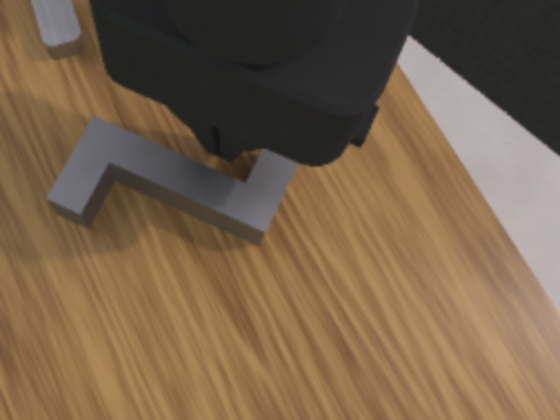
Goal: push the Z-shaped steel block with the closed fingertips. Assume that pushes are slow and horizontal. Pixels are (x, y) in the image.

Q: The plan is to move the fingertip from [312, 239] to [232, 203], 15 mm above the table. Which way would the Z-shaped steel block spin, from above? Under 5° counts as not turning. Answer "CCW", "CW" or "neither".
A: neither
